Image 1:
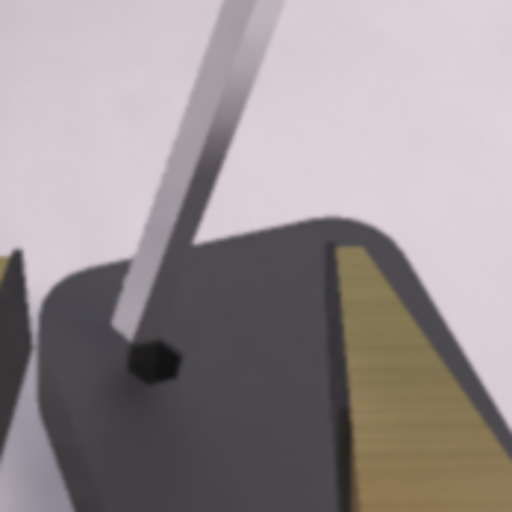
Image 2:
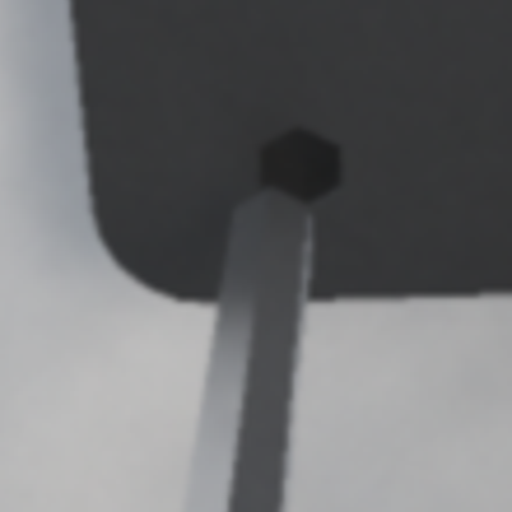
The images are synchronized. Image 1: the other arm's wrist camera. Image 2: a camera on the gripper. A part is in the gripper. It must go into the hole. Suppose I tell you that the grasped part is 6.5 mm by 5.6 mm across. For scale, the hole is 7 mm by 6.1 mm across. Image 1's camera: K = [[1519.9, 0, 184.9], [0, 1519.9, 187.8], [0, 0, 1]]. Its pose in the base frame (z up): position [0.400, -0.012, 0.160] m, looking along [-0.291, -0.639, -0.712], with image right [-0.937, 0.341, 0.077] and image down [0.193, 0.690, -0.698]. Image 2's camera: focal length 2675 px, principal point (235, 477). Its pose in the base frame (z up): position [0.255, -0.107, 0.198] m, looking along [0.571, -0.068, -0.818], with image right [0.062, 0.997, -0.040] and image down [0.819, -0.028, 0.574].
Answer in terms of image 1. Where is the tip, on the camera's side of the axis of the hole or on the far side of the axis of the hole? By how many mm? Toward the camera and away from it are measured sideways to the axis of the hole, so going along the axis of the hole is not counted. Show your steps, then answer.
Image 1: tip at (135, 324), hole at (153, 361)
Image 2: tip at (273, 225), hole at (300, 170)
Let g be the gap along the axis, d the offset away from image 1's camera, and s the offset to the right in image 1
s ≈ -2.5 mm
In image 1 it looks 4.1 mm out along the axis: 0.62 g + 0.79 d + 0.01 s = 4.1
In image 2 it looks -1.9 mm across the axis (right is positive): -0.95 d + 0.31 s = -1.9
Solving: g = 5.1 mm, d = 1.2 mm
=> far side, 1.2 mm
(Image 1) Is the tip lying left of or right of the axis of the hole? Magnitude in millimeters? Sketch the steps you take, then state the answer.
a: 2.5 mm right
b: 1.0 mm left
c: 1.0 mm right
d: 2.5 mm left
Tip at (135, 324), hole at (153, 361)
Gap along the axis ≈ 5.2 mm
Pushed straight in, it lands at (133, 351)
Its miss has a component of 21.1 px left
Scale that way ≈ 8.33 px/mm
Offset = 21.1 / 8.33 = 2.5 mm
=> d
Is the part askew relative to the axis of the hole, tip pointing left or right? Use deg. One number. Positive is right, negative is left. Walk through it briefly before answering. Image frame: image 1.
Tip at (135, 324)
30 mm back along its center line: (204, 134)
If it were straight, that would be at (151, 141)
The difference has a component of 52.9 px right
At about 9.56 px/mm, that's 52.9 / 9.56 = 5.5 mm
Its rear end leans asin(5.5 / 30) = 11° that way, so its tip points left
=> -11
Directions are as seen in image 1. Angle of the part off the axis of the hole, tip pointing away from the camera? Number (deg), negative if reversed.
-5
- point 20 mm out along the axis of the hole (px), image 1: (165, 249)
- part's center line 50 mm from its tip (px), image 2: (239, 491)
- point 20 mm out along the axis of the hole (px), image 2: (294, 305)
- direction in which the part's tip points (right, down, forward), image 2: [0.05, -0.40, 0.92]
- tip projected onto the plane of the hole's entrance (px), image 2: (275, 192)
